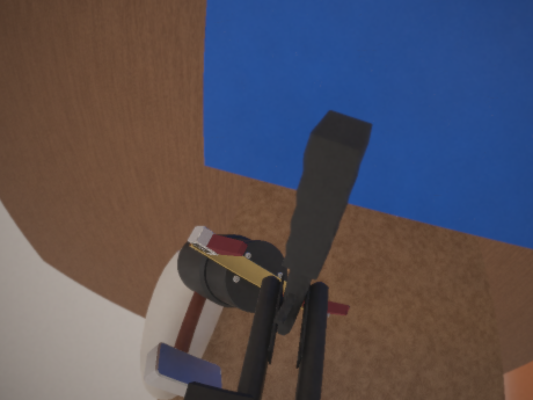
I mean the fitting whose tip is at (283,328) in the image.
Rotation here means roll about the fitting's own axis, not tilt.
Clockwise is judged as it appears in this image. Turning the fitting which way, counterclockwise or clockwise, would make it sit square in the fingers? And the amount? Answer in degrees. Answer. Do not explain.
17° counterclockwise
